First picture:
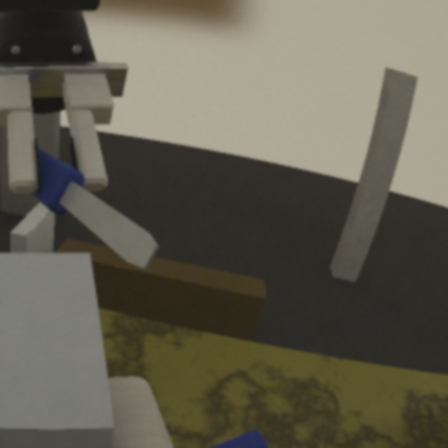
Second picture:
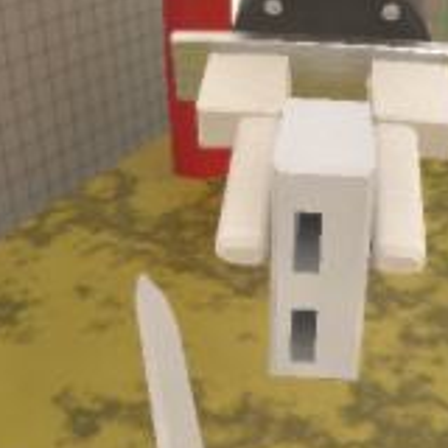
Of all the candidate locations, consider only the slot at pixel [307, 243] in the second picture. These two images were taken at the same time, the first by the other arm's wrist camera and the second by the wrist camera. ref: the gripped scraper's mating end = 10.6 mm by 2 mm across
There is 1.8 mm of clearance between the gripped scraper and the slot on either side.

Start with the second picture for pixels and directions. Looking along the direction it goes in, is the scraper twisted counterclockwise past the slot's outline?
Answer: Yes.

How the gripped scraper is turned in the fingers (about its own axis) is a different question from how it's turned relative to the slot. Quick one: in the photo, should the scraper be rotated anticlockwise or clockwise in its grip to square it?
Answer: It should be rotated clockwise in its grip.

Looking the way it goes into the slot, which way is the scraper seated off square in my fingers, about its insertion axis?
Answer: Counterclockwise

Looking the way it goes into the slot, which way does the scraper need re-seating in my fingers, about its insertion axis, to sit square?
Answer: Clockwise

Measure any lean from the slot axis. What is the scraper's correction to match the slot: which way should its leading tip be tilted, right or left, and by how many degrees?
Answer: Right, 18.6 degrees

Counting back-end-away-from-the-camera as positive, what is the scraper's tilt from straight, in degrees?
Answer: 3.4 degrees

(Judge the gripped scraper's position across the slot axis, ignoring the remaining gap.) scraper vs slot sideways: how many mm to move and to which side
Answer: 27 mm, right

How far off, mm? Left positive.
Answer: 27 mm

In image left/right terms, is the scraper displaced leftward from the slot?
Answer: Yes
